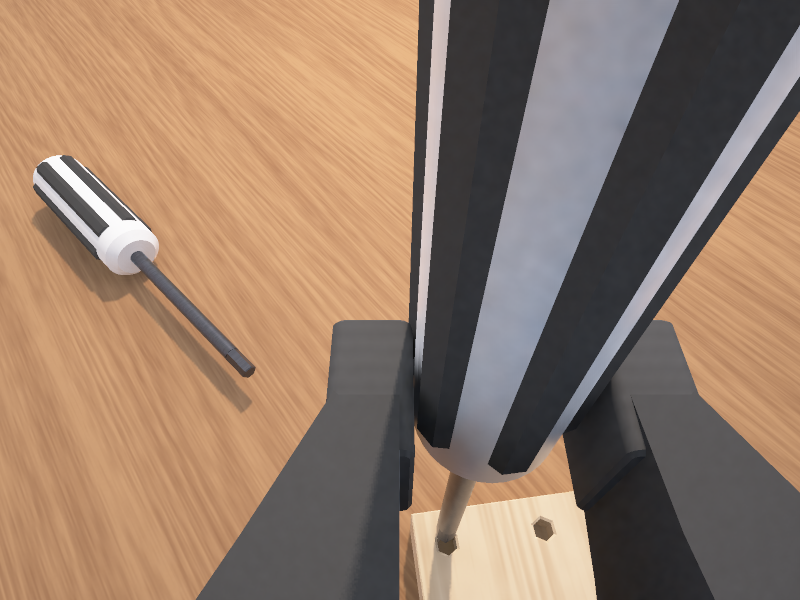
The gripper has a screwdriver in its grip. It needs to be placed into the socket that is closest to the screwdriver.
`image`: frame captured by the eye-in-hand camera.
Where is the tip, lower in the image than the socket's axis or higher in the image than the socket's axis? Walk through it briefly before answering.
Tip at (445, 532), socket at (447, 543)
Gap along the axis ≈ 1.5 mm
Pushed straight in, it lands at (444, 533)
Its miss has a component of 9.5 px up in the image
Scale that way ≈ 4.13 px/mm
Offset = 9.5 / 4.13 = 2.3 mm
Answer: Higher
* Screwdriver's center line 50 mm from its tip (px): (465, 468)
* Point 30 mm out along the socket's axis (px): (458, 512)
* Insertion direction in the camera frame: [-0.01, 0.59, 0.80]
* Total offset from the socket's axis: 2.4 mm
